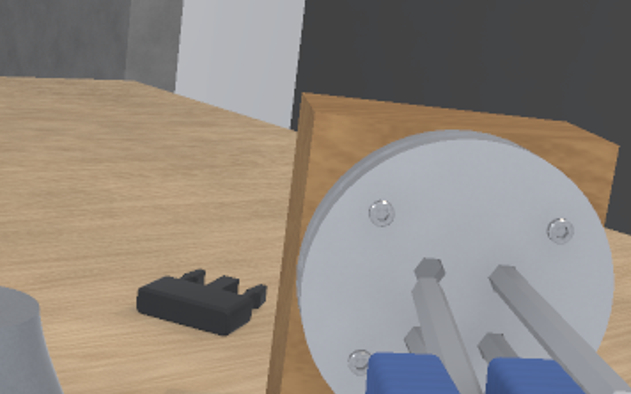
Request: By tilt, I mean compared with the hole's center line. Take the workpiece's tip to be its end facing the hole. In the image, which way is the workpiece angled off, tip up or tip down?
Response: Tip down

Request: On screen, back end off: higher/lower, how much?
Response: Higher, 3°

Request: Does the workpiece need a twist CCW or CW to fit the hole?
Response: It needs a 9° twist CW.

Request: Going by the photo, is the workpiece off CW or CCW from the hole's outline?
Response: It's off 9° CCW.

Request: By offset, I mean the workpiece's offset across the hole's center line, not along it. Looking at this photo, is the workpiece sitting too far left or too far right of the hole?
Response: It's sitting too far left.

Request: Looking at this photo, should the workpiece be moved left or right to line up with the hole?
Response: It should be moved right.

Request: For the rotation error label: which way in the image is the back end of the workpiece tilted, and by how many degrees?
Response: Left, 7°

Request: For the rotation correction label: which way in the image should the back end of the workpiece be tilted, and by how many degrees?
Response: Right, 7°
